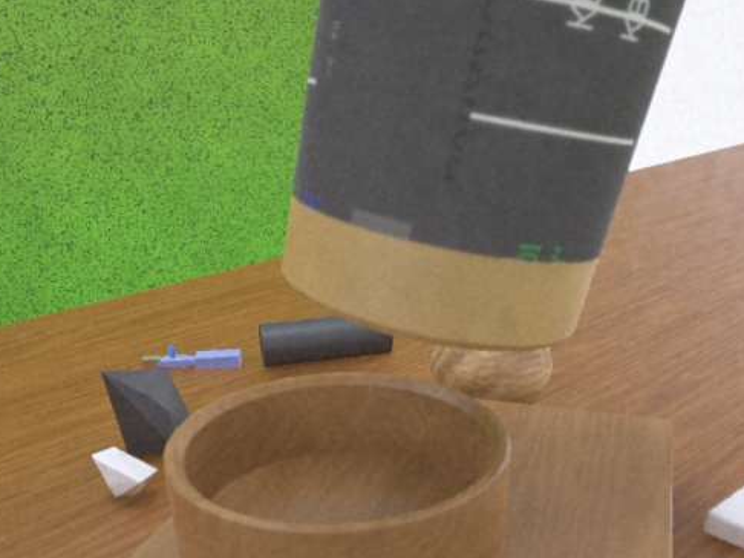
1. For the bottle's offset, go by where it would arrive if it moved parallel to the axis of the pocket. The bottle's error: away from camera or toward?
Away from the camera.
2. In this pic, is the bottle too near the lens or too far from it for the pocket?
Too far
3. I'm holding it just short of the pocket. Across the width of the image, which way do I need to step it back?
To the left.
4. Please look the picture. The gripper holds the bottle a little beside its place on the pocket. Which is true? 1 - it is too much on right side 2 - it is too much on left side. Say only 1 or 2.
1
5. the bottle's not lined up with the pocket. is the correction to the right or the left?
to the left
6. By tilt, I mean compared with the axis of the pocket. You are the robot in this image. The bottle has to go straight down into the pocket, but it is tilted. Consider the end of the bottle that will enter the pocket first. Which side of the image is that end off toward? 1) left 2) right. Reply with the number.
1
